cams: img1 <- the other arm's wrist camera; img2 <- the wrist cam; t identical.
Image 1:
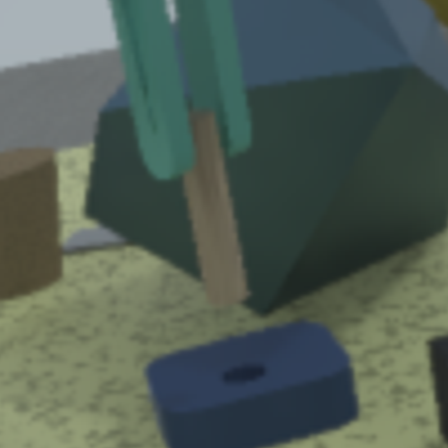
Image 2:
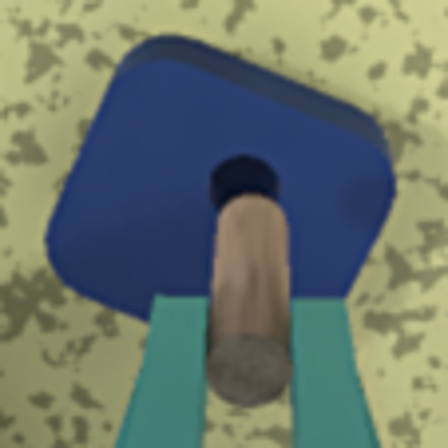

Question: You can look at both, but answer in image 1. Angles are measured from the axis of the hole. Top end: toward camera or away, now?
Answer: toward

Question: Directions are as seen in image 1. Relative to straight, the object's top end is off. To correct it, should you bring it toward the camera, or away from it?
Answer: away

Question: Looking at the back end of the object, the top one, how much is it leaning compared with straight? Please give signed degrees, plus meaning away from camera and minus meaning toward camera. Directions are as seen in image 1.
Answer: -3°

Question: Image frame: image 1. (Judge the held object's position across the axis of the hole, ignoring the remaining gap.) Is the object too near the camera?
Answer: Yes

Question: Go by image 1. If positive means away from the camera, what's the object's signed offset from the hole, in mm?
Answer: -2 mm
